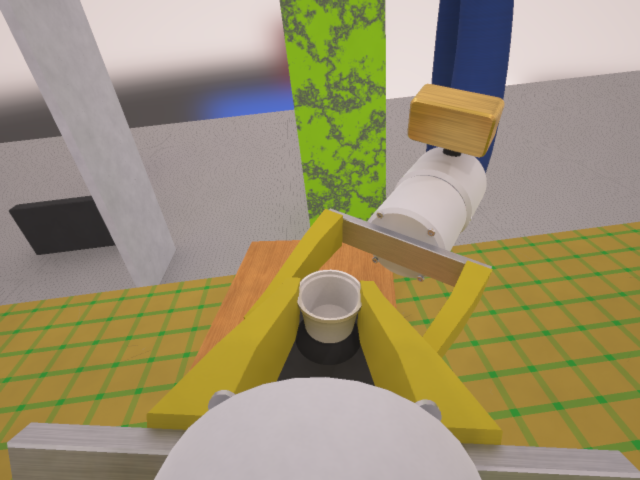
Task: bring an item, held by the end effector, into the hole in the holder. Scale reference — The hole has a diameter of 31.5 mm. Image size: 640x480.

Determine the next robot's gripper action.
It's lined up and straight, so push it straight in.
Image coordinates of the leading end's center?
[329, 322]
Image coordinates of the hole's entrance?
[328, 335]
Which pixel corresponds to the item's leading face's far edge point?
[329, 304]
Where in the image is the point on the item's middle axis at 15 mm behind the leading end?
[329, 300]
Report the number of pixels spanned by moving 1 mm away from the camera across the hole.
1.7
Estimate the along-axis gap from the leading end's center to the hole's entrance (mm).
6
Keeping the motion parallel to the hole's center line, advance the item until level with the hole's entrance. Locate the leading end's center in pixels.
[329, 331]
